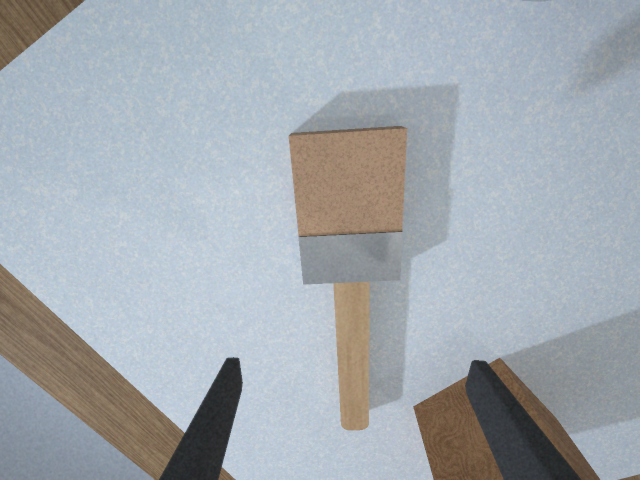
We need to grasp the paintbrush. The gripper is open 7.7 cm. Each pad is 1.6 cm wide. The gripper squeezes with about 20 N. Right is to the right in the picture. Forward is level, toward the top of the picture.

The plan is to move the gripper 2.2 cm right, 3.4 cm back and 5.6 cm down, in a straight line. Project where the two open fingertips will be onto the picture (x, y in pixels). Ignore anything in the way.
[312, 336] and [453, 337]

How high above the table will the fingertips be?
1.2 cm

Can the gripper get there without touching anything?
Yes

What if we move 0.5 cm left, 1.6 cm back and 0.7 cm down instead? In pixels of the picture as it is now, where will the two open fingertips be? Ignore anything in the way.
[237, 388] and [439, 391]

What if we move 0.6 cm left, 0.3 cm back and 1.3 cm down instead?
[234, 349] and [435, 352]
